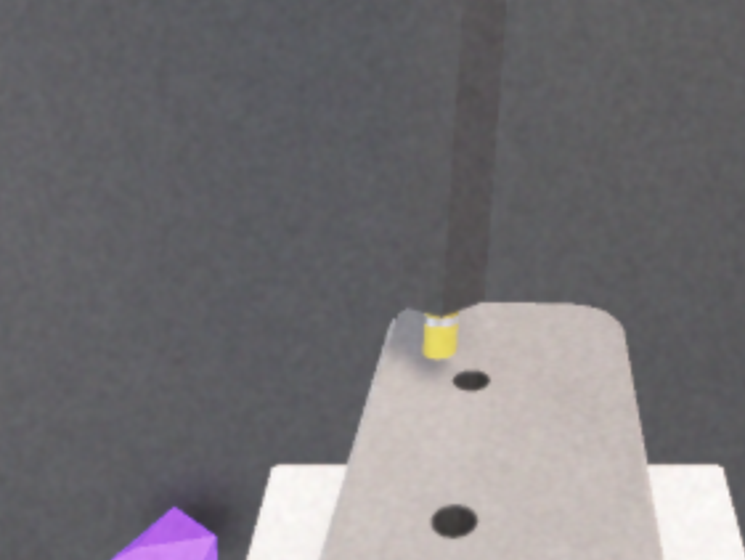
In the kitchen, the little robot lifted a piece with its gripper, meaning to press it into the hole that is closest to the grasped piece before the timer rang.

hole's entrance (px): (471, 380)
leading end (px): (439, 352)
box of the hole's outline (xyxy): [454, 370, 488, 390]
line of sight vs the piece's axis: 69.8°
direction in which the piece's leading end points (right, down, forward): [-0.08, 0.98, 0.18]
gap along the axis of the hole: 3.9 mm
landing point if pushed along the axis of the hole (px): (439, 389)
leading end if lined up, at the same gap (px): (471, 344)

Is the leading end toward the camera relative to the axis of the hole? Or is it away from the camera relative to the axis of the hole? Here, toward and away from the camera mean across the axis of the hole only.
toward

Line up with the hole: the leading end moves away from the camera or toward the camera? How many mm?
away, 2.0 mm

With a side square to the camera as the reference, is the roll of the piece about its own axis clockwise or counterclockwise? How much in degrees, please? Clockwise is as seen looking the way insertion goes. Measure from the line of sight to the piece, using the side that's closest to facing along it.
Can't tell exactly from this view: somewhere between 47.0° clockwise and 16.0° clockwise. I'd look again from closer, or from another side.

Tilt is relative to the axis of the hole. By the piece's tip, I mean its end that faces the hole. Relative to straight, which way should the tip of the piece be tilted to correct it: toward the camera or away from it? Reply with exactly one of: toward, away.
away

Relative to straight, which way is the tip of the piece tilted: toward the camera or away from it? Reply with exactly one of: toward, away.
toward

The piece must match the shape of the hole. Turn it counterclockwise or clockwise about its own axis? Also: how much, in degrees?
Unclear from this view: somewhere between 7.0° counterclockwise and 38.0° counterclockwise. A closer look or another angle would help.
